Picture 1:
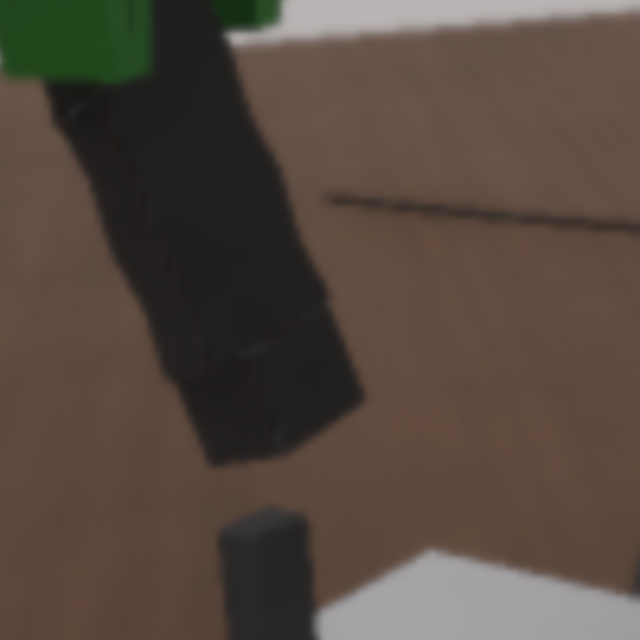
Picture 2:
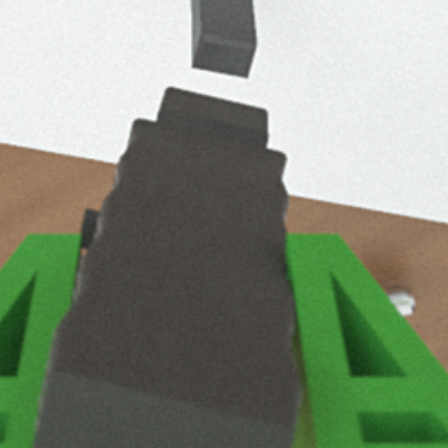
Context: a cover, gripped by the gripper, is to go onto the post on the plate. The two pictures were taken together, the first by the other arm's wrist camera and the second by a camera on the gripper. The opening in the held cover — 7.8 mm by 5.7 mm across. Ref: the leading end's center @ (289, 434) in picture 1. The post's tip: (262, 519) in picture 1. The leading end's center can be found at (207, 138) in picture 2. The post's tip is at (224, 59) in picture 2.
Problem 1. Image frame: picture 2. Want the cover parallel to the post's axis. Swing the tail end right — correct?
Yes
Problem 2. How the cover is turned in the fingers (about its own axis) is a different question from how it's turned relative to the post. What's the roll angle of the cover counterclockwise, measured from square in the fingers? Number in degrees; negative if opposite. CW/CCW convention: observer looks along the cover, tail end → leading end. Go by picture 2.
-13
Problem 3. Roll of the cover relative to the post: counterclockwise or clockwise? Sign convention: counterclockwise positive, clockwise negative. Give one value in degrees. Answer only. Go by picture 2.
0
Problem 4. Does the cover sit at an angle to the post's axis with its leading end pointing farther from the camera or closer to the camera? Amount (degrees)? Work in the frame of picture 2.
Farther, 18°
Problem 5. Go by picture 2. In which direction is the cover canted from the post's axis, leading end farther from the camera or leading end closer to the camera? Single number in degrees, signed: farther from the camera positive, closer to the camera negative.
18
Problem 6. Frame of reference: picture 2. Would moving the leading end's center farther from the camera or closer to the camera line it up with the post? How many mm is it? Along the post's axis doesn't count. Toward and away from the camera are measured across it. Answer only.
Closer, 5 mm
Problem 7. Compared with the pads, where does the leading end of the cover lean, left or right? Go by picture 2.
Right
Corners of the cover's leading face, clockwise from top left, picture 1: (206, 469), (291, 412), (371, 399), (286, 457)
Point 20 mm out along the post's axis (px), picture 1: (243, 313)
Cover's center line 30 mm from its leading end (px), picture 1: (160, 121)
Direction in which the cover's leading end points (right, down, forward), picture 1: [0.37, 0.89, 0.26]
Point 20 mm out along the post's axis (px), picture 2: (230, 155)
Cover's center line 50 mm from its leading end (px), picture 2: (178, 337)
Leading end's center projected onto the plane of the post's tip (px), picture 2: (206, 93)
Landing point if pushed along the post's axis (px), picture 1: (298, 533)
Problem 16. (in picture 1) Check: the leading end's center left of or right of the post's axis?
Right
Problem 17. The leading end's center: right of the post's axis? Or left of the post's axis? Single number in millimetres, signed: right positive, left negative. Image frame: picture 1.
3
